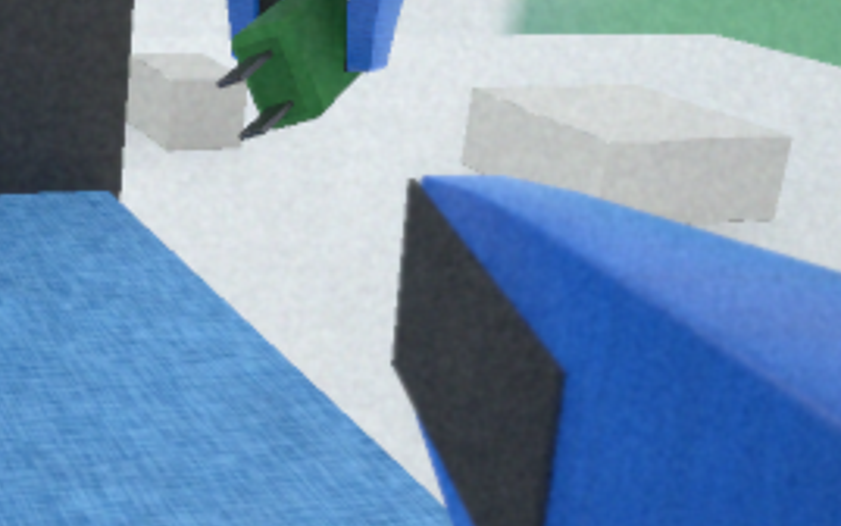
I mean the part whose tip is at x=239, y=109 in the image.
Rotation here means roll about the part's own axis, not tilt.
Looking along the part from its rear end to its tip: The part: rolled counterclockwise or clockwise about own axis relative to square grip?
clockwise
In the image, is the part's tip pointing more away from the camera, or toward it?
toward
